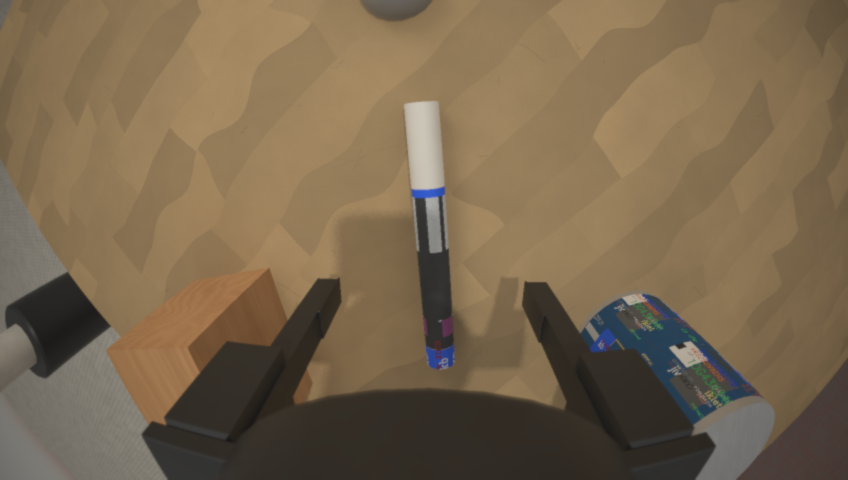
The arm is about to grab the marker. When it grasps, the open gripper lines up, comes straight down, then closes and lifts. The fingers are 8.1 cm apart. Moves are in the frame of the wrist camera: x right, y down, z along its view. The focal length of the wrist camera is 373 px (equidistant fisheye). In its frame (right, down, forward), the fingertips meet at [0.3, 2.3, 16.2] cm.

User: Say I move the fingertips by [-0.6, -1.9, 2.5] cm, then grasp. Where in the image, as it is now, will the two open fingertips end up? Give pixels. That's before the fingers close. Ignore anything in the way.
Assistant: [340, 245] and [499, 248]

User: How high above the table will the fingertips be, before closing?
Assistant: 0.8 cm

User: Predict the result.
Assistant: It's held firmly, and lifts cleanly.

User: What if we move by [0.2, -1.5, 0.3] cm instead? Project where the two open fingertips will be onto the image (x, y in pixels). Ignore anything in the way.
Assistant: [346, 256] and [526, 259]
